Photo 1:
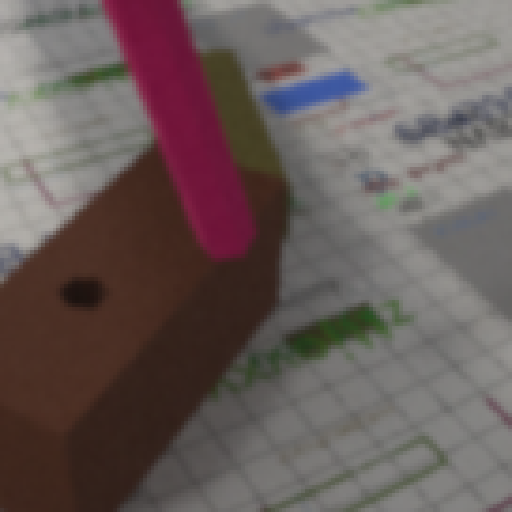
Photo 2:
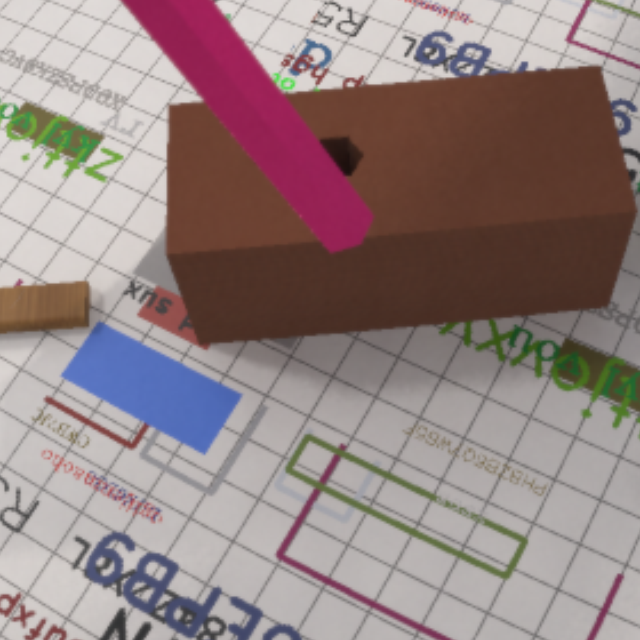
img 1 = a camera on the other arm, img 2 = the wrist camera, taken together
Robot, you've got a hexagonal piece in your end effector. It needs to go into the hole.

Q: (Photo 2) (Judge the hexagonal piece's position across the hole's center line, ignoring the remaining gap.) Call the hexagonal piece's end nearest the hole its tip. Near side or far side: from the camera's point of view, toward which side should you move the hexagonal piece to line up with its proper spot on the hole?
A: Far side

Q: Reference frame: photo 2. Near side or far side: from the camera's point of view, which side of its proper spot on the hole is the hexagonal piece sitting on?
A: Near side

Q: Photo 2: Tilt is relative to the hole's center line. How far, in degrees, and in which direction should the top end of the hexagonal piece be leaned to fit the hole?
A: 20° to the right

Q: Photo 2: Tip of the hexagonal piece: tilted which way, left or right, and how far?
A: 20° to the right

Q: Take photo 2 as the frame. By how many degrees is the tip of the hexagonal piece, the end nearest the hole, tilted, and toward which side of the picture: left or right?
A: 20° to the right

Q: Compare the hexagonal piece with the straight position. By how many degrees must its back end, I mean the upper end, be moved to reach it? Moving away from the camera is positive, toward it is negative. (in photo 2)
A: -4°

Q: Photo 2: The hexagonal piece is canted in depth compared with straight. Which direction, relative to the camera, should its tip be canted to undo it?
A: Away from the camera

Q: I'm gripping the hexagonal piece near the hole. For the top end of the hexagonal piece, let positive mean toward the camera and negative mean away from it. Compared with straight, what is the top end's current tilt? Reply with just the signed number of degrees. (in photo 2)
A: -4
